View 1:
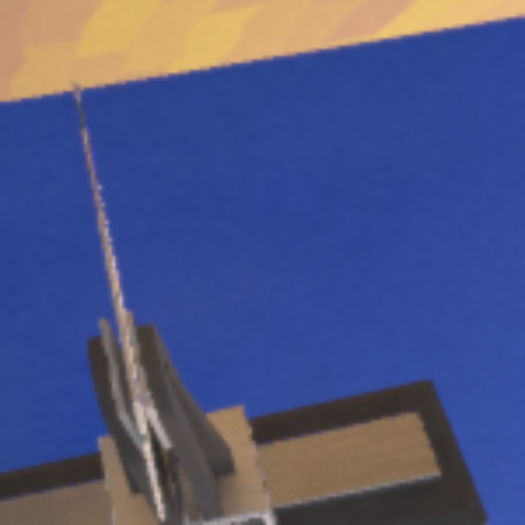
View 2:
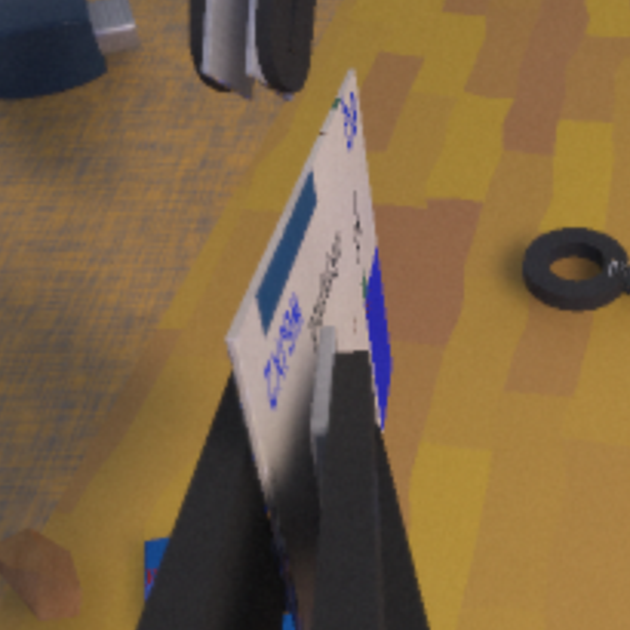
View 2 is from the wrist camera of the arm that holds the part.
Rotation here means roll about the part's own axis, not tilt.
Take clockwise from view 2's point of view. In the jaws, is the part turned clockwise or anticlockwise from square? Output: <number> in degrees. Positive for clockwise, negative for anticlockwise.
-1.9
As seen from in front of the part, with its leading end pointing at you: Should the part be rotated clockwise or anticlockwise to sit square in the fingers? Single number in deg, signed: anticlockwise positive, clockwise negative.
1.9
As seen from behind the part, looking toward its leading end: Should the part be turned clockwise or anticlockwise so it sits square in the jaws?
clockwise
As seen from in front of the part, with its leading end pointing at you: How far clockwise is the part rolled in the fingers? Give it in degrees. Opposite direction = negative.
1.9
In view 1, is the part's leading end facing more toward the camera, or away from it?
toward
